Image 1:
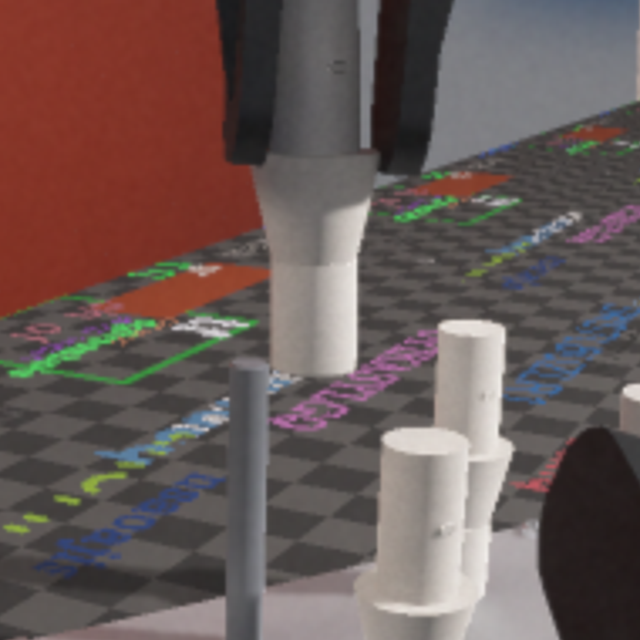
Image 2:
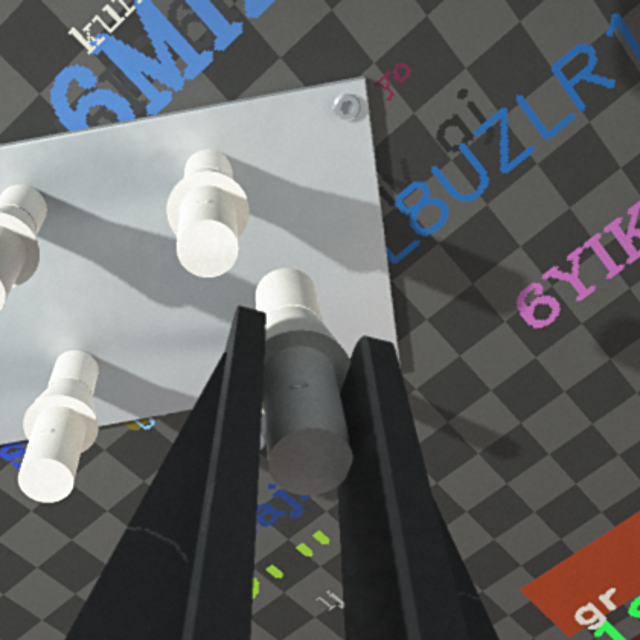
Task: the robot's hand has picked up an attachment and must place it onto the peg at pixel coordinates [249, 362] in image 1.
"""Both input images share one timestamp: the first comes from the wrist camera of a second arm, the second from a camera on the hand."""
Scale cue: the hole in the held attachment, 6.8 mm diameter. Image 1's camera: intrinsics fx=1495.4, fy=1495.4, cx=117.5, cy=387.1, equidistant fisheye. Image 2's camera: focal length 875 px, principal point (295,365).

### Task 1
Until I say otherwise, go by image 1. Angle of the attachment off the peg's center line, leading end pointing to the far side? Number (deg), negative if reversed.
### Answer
-3
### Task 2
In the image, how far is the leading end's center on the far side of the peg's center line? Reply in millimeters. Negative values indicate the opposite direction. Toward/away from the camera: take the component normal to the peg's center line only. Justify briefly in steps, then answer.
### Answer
Image 1: leading end at (313,368), peg at (249,362)
Image 2: leading end at (286,294), peg at (252,441)
Let g be the gap along the axis, d the offset away from image 1's camera, and s the offset to the right in image 1
s ≈ 9.6 mm
In image 1 it looks -0.7 mm out along the axis: 0.96 g + 0.27 d - 0.01 s = -0.7
In image 2 it looks -27.9 mm out along the axis: 0.56 g + 0.75 d - 0.35 s = -27.9
Solving: g = 10.9 mm, d = -40.8 mm
Answer: -40.8
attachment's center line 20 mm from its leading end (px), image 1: (314,223)
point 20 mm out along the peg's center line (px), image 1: (250,243)
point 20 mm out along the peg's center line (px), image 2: (255,496)
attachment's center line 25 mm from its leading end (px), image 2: (296,362)
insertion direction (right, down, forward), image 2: [-0.08, -0.49, 0.87]
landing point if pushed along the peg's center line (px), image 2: (282,273)
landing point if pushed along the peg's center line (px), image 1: (311,441)
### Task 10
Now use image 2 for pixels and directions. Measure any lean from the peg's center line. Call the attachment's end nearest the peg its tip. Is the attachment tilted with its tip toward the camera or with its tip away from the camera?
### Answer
It's tilted 3° with its tip toward the camera.
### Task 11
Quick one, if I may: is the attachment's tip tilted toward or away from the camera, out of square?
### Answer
Toward
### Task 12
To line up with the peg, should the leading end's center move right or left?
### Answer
left
